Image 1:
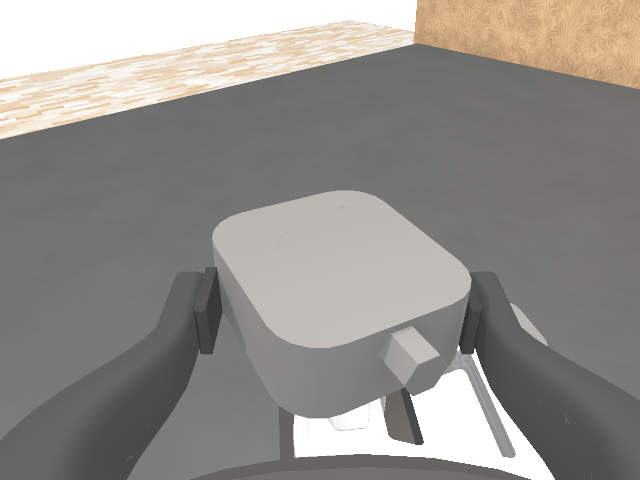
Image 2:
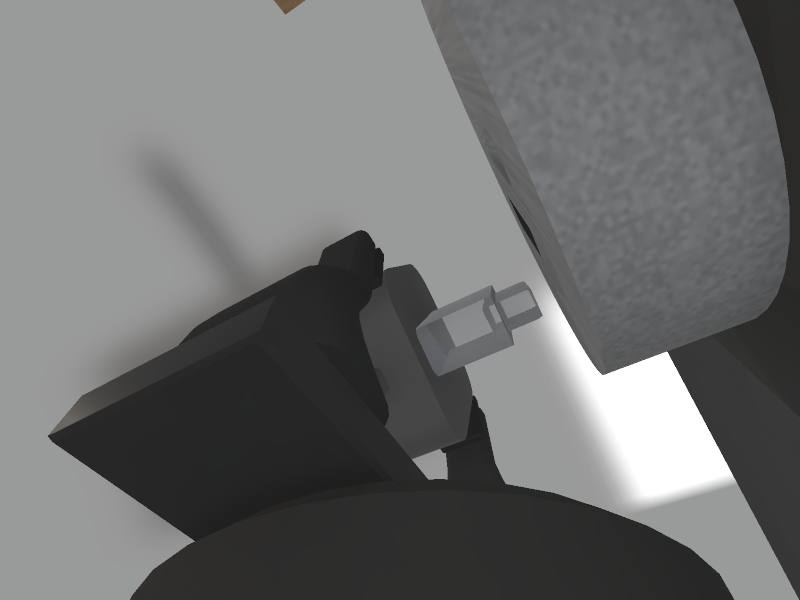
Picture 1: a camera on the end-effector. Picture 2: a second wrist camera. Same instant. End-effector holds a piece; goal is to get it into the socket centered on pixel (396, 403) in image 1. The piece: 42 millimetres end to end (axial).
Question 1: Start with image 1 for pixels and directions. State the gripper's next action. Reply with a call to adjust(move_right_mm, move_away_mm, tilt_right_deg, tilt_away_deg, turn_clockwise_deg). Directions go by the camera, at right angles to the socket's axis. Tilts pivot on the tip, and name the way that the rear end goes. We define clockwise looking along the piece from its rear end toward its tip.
adjust(16.3, 4.1, -1, 1, 23)
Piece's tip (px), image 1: (329, 397)
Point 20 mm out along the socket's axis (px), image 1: (403, 343)
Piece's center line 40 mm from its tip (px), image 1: (334, 261)
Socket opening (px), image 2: (524, 225)
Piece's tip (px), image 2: (533, 297)
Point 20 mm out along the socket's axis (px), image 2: (441, 265)
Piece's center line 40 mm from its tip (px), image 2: (382, 363)
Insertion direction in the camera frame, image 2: [0.87, -0.41, -0.26]
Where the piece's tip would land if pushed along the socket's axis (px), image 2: (552, 289)
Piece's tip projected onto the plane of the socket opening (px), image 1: (329, 410)
